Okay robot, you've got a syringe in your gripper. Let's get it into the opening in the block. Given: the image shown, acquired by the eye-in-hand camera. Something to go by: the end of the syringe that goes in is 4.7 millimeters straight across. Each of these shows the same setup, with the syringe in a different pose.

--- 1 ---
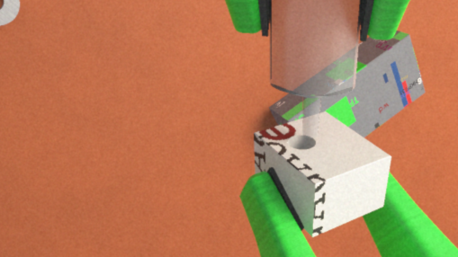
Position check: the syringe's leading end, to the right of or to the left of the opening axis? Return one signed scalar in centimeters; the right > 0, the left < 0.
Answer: 0.21
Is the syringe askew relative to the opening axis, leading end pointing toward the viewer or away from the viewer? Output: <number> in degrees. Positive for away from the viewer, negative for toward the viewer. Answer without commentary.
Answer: -8.4
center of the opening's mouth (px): (301, 142)
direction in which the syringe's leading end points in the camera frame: [-0.05, 0.86, 0.51]

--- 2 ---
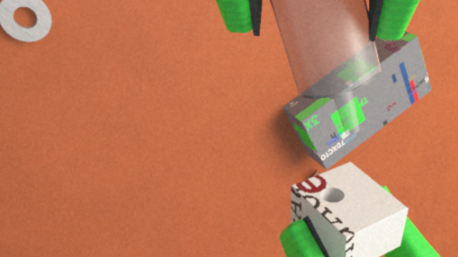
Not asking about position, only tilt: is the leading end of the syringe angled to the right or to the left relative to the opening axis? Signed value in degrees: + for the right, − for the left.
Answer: 19.1
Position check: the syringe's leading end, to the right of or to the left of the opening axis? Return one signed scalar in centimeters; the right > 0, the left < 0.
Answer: 0.38
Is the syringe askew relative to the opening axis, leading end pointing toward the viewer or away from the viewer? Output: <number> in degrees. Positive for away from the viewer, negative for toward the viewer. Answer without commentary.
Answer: -9.5
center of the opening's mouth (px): (332, 194)
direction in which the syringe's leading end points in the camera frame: [0.27, 0.82, 0.51]

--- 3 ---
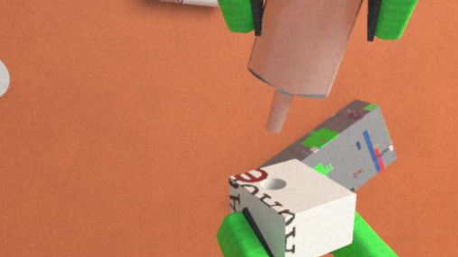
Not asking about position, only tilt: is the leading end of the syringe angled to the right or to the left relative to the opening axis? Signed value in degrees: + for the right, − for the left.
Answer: -16.6
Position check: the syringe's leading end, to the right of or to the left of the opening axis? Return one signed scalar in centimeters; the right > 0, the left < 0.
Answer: -0.02
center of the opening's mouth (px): (273, 183)
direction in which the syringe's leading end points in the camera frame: [-0.33, 0.81, 0.48]

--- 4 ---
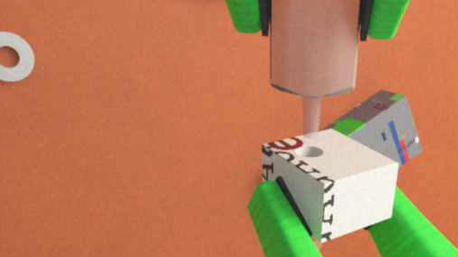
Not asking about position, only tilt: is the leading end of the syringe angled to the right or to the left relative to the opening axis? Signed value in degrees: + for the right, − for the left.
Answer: 0.0
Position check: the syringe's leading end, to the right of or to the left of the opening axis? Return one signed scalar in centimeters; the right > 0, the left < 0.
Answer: 0.00
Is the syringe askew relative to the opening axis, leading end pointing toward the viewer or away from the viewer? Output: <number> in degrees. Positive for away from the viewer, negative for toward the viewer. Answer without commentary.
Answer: 0.0
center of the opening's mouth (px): (309, 151)
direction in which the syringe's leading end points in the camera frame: [-0.05, 0.86, 0.51]

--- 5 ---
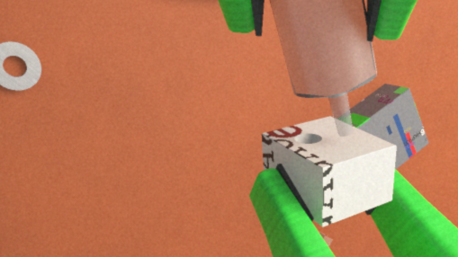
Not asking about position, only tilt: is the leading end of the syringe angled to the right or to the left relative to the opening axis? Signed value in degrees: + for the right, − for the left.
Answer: 13.1
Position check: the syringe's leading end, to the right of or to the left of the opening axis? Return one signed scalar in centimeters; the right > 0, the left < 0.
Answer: 0.97
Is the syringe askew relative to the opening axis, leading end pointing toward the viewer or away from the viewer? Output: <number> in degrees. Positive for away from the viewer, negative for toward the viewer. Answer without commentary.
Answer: -0.2
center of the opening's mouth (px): (308, 138)
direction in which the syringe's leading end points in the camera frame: [0.23, 0.84, 0.49]

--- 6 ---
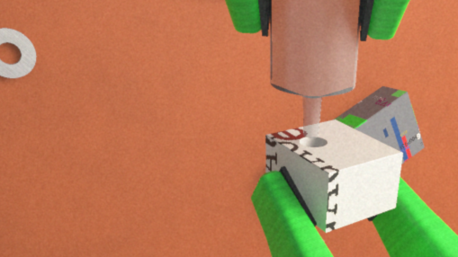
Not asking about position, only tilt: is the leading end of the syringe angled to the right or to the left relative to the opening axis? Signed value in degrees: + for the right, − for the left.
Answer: 0.0
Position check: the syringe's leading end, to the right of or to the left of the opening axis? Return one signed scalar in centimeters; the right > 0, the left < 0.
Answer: -0.08
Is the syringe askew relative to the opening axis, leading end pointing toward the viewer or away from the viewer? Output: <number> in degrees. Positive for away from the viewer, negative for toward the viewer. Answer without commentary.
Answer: 0.0
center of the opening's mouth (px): (313, 141)
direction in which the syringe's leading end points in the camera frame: [-0.04, 0.86, 0.51]

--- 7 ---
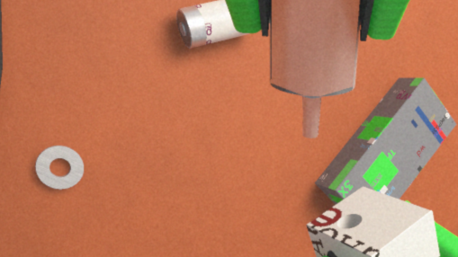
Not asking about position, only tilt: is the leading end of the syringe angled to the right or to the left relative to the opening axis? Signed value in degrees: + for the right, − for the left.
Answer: -17.4
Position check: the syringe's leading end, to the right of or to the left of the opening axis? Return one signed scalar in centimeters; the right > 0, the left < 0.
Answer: -0.39
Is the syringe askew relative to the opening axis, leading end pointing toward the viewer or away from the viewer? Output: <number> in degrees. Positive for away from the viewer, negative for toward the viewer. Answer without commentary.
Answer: -0.5
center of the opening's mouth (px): (349, 221)
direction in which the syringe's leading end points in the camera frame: [-0.05, 0.86, 0.51]

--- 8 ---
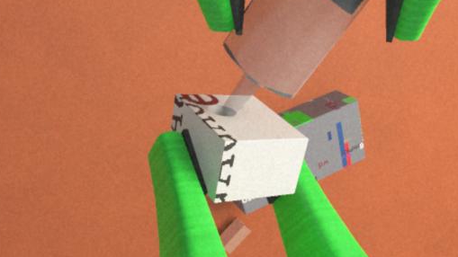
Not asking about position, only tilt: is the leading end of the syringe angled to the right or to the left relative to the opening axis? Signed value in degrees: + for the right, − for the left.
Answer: -23.8
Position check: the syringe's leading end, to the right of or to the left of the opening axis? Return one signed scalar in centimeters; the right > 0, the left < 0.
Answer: 0.17
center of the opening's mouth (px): (222, 110)
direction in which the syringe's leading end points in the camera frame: [-0.62, 0.68, 0.40]
